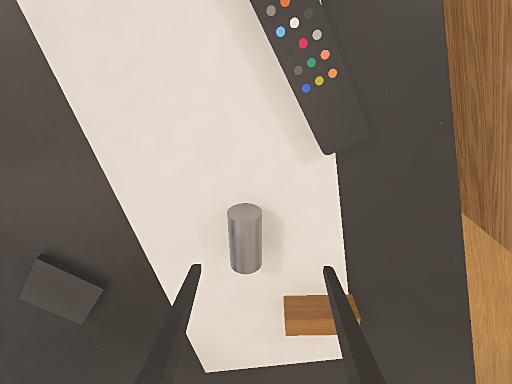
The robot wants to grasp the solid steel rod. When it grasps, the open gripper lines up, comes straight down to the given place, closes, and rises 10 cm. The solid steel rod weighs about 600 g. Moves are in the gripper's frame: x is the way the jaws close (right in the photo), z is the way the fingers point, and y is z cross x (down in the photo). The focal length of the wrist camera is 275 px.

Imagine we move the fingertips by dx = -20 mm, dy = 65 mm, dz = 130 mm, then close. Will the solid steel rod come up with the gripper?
No
